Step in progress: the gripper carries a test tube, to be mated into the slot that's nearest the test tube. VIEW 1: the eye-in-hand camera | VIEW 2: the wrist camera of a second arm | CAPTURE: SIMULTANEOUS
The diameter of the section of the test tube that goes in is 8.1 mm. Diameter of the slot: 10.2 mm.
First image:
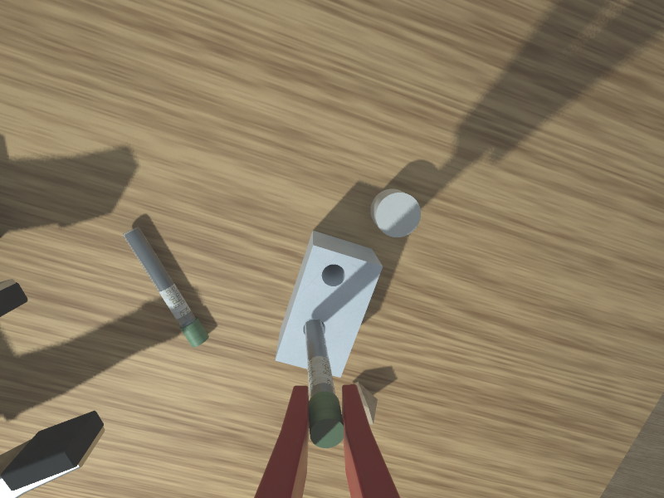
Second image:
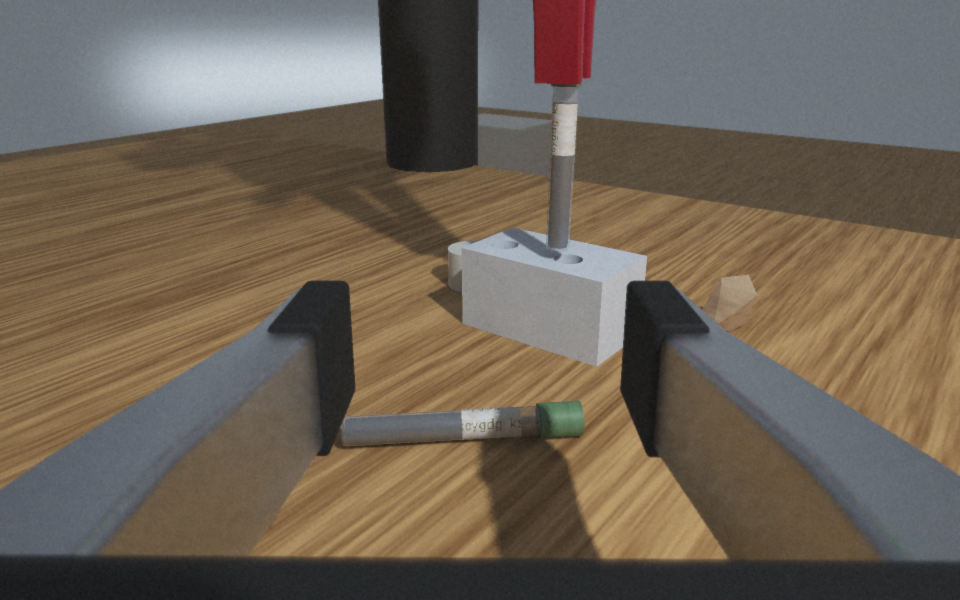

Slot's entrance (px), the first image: (314, 329)
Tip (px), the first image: (313, 325)
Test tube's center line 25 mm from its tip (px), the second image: (561, 175)
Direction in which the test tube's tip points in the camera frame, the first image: [-0.11, -0.26, 0.96]
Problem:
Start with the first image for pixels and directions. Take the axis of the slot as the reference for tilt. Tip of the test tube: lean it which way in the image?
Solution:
Right
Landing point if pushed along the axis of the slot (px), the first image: (313, 321)
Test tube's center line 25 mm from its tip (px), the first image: (317, 355)
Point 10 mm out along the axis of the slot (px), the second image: (569, 231)
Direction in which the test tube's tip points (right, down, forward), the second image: [-0.01, 0.94, 0.34]
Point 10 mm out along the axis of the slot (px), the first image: (314, 340)
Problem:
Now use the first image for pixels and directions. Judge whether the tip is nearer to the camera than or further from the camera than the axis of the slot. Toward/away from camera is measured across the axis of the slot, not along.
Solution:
Nearer
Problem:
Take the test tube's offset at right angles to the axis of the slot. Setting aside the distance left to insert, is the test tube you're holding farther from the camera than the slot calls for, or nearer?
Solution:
Nearer
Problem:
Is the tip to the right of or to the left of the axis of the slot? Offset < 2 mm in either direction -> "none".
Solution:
none
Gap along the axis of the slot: 3.6 mm
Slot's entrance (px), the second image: (568, 259)
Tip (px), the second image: (557, 248)
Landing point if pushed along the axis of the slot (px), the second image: (557, 258)
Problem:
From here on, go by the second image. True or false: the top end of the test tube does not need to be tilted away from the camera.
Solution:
True
